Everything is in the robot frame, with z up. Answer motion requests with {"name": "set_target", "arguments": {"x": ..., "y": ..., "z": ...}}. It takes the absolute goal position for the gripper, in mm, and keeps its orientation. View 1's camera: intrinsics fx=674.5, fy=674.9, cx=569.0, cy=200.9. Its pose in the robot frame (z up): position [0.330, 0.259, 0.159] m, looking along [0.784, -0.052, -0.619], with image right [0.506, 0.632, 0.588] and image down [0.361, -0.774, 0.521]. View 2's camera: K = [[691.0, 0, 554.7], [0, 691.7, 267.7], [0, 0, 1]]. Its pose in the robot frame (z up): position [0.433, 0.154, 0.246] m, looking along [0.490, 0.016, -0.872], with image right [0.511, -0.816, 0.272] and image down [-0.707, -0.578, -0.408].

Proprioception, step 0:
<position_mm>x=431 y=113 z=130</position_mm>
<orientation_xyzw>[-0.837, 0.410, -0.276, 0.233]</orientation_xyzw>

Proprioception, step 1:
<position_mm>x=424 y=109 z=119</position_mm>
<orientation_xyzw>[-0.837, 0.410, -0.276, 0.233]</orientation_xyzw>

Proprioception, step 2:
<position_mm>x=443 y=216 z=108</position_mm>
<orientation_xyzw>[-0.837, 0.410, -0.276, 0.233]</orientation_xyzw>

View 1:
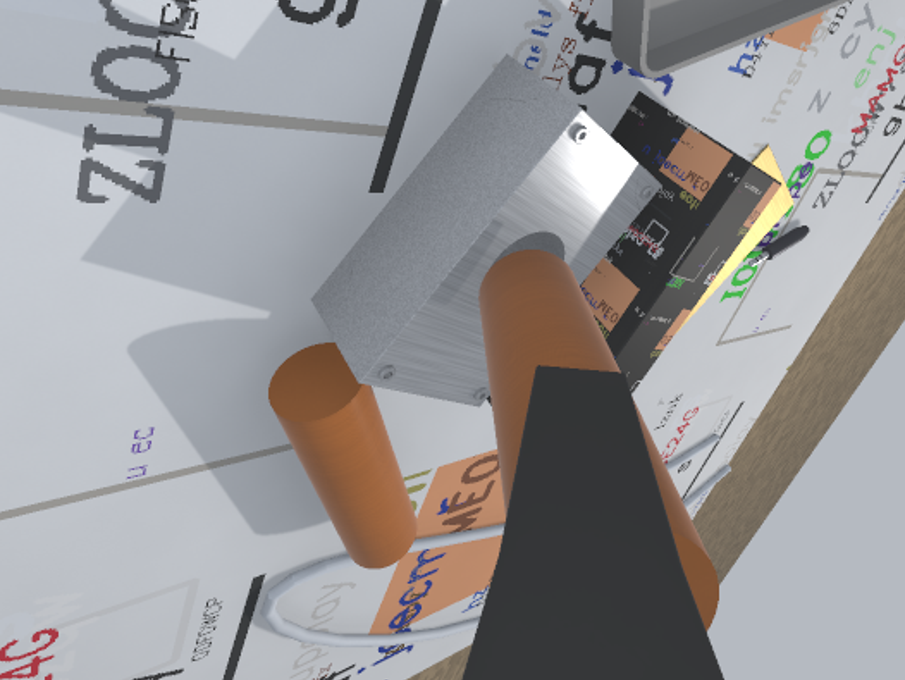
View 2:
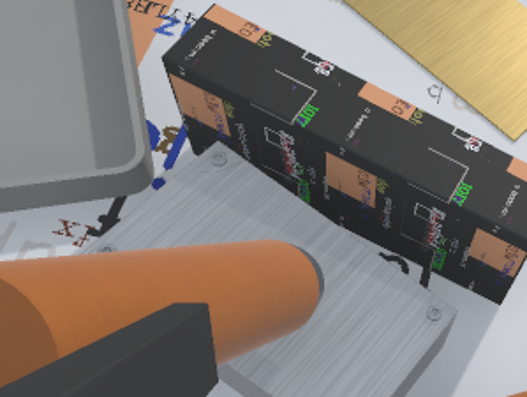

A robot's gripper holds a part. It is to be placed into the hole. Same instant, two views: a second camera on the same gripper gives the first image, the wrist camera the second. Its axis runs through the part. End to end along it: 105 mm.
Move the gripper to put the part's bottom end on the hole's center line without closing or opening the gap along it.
{"name": "set_target", "arguments": {"x": 447, "y": 219, "z": 108}}

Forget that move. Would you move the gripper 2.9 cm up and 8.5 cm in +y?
{"name": "set_target", "arguments": {"x": 443, "y": 301, "z": 137}}
